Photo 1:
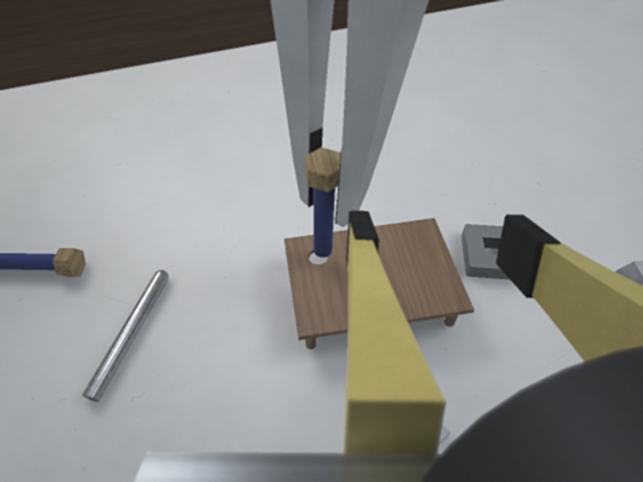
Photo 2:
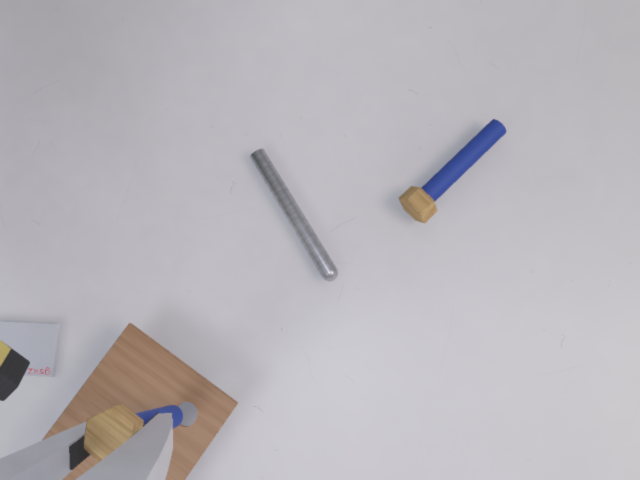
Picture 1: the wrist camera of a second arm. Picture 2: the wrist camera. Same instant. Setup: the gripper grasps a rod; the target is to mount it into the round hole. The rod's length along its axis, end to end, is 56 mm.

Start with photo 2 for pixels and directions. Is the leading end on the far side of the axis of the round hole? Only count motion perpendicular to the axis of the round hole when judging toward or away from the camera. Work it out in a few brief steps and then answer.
Photo 2: leading end at (171, 416), round hole at (185, 414)
Photo 1: leading end at (322, 250), round hole at (318, 256)
Let g be the gap along the axis, d the offset away from photo 2's camera, and s the offset downward in photo 2
s ≈ -0.7 mm
In photo 2 it looks 5.0 mm out along the axis: 0.27 g + 0.96 d + 0.01 s = 5.0
In photo 1 it looks 2.8 mm out along the axis: 0.6 g - 0.4 d + 0.69 s = 2.8
Solving: g = 7.5 mm, d = 3.1 mm
Answer: Yes
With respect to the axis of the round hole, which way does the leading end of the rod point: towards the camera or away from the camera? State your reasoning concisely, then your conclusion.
If it were straight, the rod would be seen about 17° from end-on
It's seen about 19° from end-on
Its tail end leans 19 - 17 = 2° away from the camera, so its leading end points towards the camera
Answer: Towards
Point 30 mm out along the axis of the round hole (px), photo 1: (316, 214)
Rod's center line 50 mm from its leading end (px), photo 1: (324, 172)
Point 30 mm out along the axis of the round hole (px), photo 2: (161, 422)
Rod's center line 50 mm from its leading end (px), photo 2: (116, 433)
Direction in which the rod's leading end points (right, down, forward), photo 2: [0.08, 0.20, 0.98]
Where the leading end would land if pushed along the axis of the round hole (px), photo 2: (177, 414)
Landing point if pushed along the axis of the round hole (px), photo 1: (323, 259)
